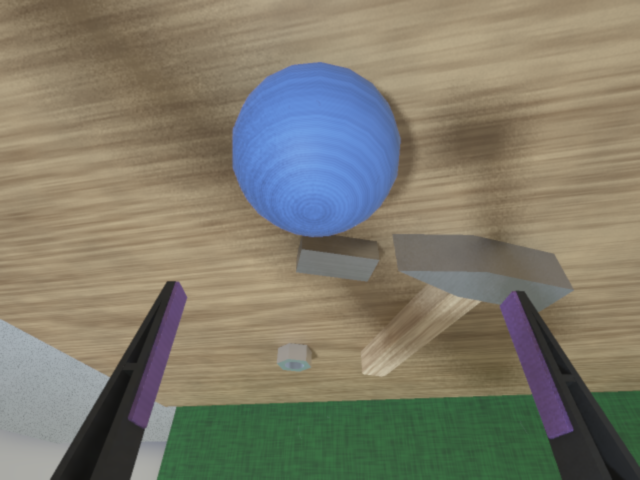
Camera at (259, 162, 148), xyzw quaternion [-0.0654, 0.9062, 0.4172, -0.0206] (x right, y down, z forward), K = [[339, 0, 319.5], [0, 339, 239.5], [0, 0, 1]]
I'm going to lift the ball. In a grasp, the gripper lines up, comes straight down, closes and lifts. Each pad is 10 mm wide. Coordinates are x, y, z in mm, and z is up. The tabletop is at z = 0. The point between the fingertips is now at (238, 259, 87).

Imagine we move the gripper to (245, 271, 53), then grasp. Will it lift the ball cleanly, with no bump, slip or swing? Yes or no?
No

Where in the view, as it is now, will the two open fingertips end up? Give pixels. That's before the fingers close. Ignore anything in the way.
(194, 233) and (448, 241)

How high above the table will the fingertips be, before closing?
53 mm
